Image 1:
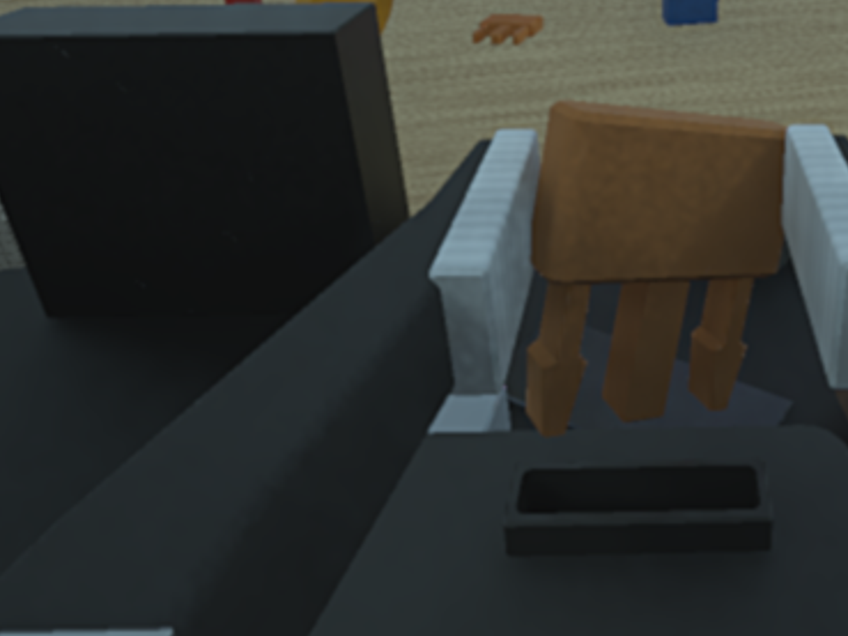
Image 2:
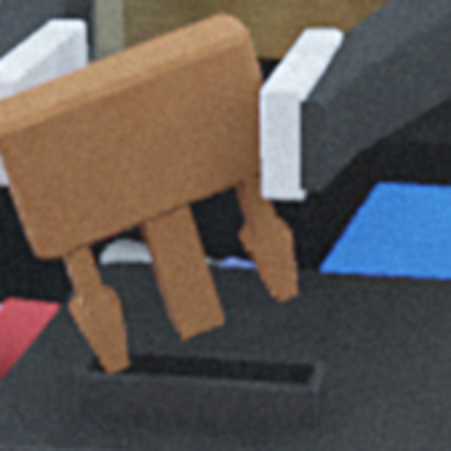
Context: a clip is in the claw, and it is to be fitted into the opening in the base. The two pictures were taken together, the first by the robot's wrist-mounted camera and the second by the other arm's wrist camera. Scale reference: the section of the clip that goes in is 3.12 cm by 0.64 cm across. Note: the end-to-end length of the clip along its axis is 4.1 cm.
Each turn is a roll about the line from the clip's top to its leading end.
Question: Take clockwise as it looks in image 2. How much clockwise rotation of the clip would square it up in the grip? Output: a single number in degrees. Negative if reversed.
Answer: 30
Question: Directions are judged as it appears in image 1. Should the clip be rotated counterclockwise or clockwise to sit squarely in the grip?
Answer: Clockwise
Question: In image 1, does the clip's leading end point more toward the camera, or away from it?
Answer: Away
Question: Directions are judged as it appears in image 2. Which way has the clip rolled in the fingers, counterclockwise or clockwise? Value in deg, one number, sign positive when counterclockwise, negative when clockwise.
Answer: 30
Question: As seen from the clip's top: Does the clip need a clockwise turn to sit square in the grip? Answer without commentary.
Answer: Yes
